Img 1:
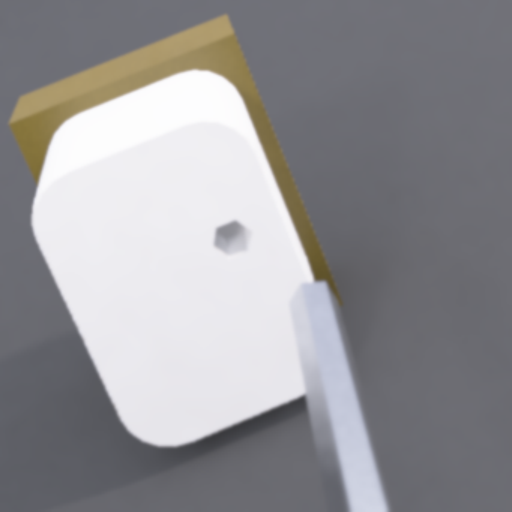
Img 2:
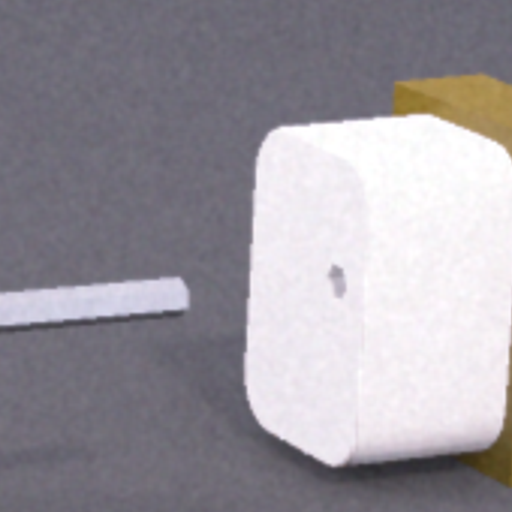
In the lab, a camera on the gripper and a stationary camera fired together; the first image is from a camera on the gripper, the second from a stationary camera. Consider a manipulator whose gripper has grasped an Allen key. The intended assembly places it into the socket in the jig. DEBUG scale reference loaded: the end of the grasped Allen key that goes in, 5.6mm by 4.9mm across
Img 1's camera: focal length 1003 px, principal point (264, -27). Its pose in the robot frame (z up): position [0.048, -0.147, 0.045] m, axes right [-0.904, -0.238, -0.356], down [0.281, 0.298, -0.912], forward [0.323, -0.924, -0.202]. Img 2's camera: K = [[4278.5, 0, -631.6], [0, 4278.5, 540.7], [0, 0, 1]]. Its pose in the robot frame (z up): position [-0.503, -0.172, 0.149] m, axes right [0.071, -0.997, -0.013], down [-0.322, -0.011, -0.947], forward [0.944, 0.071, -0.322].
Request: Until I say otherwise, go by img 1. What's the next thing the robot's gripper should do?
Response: Tilt the Allen key's rear end 3° right, pivoting on its tip. Twist it 21° counterclockwise, as seen from its rear end. Move the Allen key 8.0 mm left and 4.2 mm farther from the camera. Then push it straight in.

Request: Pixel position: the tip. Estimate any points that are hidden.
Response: (312, 300)

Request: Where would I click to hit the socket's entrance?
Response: (232, 239)

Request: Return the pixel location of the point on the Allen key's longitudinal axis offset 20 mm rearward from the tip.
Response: (337, 406)

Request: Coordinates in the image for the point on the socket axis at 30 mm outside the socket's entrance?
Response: (253, 352)

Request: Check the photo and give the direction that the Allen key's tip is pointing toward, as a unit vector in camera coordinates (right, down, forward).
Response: [-0.07, -0.19, 0.98]

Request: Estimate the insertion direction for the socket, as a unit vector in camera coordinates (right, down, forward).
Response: [-0.11, -0.17, 0.98]

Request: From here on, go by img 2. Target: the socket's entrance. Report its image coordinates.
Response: (336, 283)

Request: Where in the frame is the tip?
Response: (182, 297)

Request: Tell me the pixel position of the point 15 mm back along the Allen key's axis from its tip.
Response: (84, 305)

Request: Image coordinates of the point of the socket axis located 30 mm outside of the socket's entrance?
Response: (151, 302)

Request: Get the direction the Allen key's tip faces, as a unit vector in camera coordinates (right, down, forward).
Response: [0.97, -0.10, 0.24]

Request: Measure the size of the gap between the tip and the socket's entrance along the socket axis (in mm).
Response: 29.8

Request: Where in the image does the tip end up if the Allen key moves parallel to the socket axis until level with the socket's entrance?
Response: (367, 277)

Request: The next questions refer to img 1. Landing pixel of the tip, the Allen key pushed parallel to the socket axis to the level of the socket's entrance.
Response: (279, 198)
